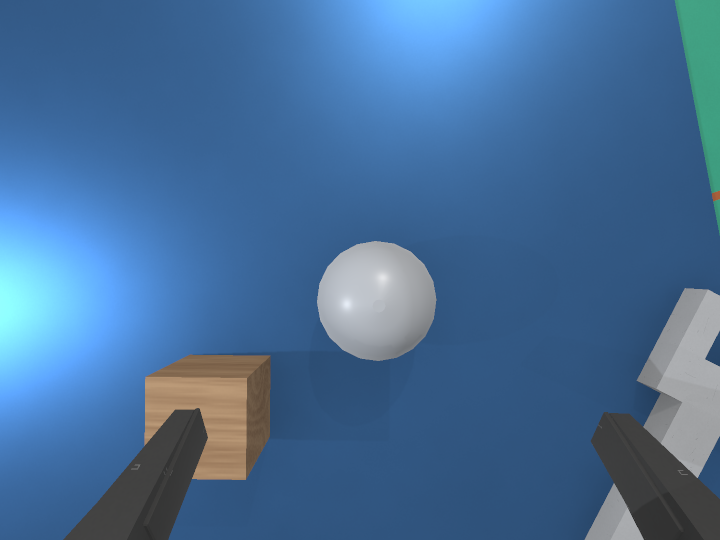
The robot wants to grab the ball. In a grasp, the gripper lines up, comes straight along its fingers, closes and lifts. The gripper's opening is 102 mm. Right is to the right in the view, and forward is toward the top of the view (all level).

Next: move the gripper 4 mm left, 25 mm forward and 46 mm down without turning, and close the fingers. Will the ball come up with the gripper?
Yes.

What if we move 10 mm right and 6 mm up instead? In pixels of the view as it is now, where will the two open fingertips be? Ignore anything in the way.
[234, 432] and [652, 436]

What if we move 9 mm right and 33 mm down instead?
[269, 385] and [566, 388]

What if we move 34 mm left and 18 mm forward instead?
[72, 352] and [463, 355]

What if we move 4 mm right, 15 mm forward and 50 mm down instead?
[267, 333] and [530, 335]

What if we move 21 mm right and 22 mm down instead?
[297, 396] and [622, 398]

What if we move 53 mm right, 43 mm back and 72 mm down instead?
[388, 456] and [620, 458]

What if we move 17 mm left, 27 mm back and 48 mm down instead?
[209, 445] and [477, 448]

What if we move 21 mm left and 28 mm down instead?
[176, 389] and [483, 392]
